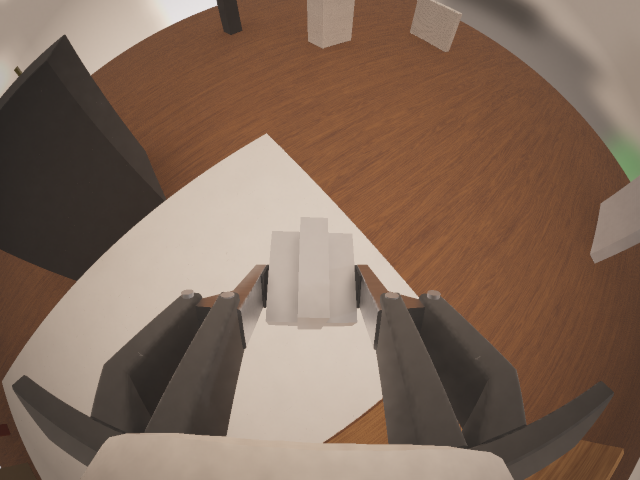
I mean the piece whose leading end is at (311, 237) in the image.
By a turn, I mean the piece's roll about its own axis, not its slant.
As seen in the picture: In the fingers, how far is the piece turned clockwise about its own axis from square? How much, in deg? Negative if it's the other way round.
4.0
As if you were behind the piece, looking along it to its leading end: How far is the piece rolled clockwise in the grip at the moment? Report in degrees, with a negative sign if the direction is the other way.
4.0
